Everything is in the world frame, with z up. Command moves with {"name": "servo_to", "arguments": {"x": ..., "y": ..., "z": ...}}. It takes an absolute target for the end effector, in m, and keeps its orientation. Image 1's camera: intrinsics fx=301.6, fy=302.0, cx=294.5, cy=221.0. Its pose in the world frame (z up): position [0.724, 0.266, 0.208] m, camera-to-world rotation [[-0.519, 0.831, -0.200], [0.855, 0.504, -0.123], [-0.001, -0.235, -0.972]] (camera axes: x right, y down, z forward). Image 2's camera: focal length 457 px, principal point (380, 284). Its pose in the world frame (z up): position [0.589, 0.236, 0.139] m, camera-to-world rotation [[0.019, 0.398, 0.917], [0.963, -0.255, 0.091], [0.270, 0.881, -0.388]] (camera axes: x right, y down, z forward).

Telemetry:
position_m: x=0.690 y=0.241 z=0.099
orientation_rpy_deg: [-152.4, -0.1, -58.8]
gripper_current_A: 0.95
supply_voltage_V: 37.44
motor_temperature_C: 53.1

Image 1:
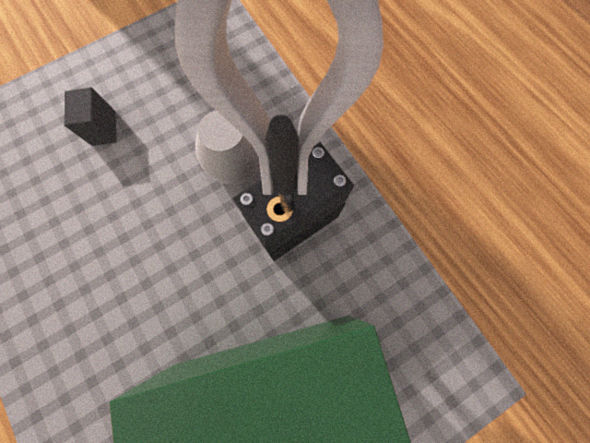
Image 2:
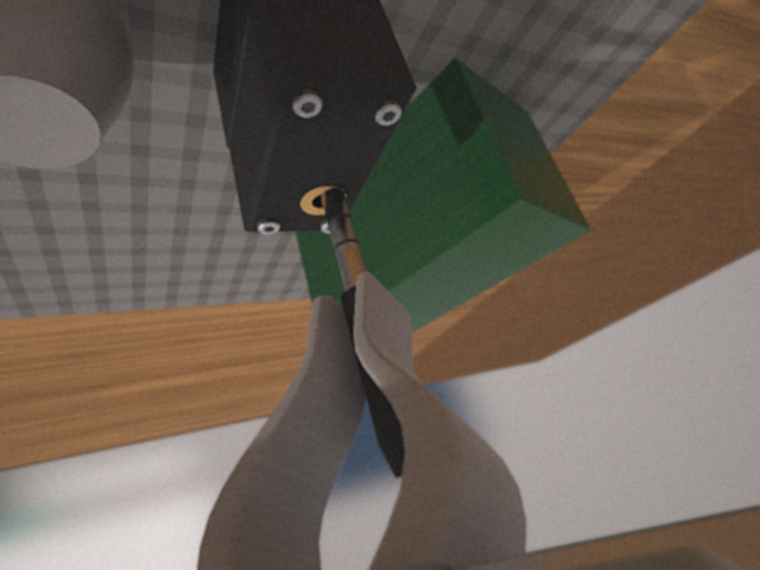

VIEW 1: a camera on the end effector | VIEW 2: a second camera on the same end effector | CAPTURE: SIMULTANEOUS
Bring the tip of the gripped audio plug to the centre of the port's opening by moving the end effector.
{"name": "servo_to", "arguments": {"x": 0.693, "y": 0.238, "z": 0.099}}
